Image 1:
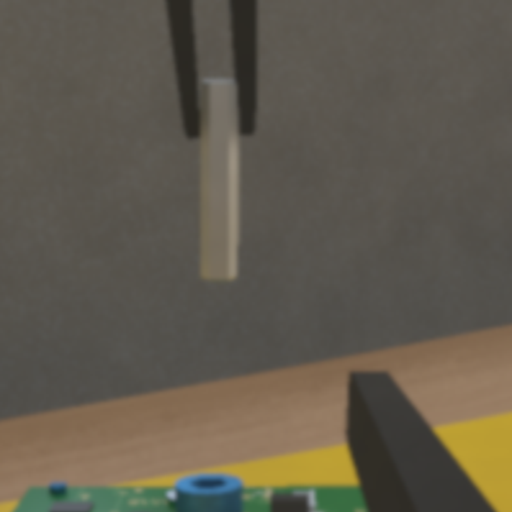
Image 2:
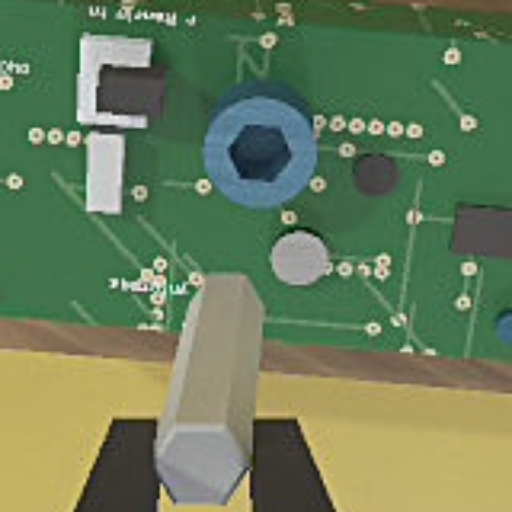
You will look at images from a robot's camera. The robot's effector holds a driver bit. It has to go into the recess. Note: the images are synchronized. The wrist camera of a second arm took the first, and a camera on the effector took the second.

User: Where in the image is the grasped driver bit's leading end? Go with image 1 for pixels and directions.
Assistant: (218, 277)
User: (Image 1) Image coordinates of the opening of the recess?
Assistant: (208, 483)
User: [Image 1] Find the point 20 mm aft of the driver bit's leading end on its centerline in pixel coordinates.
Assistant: (218, 177)
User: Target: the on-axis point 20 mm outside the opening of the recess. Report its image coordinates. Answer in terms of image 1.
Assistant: (206, 387)
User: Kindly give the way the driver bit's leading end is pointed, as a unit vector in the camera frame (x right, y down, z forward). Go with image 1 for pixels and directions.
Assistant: [0.01, 0.97, 0.26]
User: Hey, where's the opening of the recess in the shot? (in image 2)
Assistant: (260, 153)
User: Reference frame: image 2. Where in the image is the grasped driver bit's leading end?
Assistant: (226, 304)
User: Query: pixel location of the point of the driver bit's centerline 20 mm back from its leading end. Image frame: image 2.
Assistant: (214, 376)
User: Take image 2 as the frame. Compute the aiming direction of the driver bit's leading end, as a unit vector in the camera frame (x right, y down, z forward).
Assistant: [0.06, -0.33, 0.94]
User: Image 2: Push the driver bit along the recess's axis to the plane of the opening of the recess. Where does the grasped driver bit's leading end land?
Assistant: (235, 170)
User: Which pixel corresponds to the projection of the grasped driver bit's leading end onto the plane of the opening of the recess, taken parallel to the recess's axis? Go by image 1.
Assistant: (223, 479)
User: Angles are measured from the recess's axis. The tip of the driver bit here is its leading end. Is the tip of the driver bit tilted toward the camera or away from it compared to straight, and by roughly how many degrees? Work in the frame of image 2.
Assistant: Away from the camera, 6°
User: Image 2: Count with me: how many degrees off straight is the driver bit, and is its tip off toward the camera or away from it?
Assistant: 6 degrees, away from the camera.
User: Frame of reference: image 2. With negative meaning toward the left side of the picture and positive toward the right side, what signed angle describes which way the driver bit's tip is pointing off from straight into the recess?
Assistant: +2°
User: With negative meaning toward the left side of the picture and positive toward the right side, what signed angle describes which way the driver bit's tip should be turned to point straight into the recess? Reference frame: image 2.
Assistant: -2°
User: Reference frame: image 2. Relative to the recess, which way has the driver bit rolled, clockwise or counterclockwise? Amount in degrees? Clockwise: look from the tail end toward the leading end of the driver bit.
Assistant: counterclockwise, 5 deg
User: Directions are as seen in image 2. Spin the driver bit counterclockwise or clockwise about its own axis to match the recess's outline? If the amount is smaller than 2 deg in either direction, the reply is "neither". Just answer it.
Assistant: clockwise
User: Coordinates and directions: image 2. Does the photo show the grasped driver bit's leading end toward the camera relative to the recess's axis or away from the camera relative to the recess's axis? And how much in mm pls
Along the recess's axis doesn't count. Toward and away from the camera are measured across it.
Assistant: away, 2 mm
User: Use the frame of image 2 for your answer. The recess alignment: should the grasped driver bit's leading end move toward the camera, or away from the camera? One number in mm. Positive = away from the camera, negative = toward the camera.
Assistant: -2
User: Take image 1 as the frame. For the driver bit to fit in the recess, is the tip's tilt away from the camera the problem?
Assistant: Yes
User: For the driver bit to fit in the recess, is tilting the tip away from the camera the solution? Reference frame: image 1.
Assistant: No
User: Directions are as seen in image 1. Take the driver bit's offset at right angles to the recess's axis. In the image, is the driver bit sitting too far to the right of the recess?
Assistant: Yes
